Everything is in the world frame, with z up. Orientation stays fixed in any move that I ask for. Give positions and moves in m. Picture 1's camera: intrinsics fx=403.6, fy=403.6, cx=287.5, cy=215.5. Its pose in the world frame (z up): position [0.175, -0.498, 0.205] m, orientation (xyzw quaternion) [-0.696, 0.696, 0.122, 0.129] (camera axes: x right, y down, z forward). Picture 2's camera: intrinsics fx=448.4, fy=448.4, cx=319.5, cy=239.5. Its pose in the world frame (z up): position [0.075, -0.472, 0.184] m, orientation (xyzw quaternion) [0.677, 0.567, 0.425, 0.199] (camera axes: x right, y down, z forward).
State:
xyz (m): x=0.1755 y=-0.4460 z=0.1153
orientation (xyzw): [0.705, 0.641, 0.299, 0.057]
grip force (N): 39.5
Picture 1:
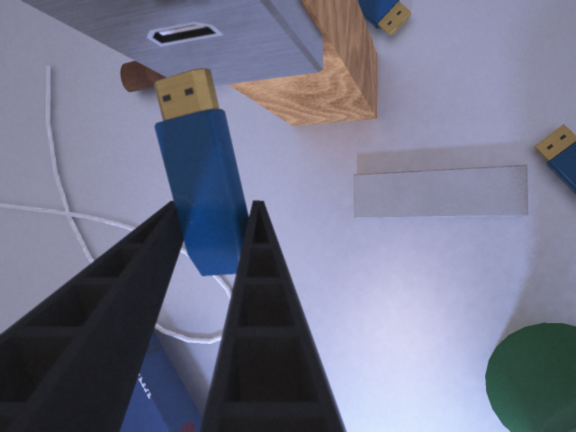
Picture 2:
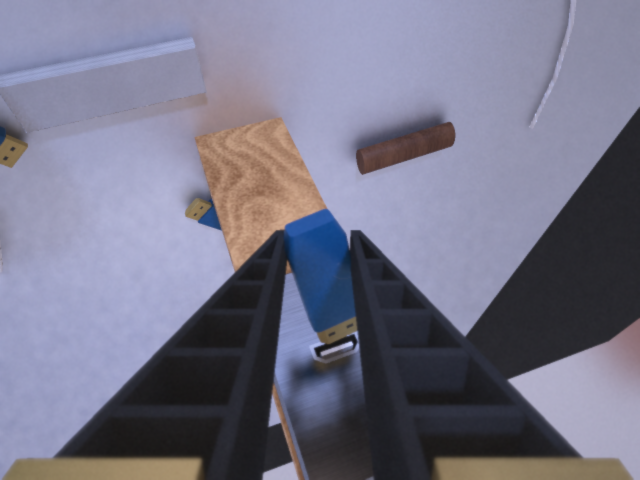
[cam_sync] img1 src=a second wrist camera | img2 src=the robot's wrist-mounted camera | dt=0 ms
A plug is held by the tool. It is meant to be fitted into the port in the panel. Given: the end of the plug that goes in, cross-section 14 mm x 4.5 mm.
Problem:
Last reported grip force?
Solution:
39.5 N
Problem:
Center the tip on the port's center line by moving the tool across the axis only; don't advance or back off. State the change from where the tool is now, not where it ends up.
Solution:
x=0.0000 y=-0.0011 z=0.0007
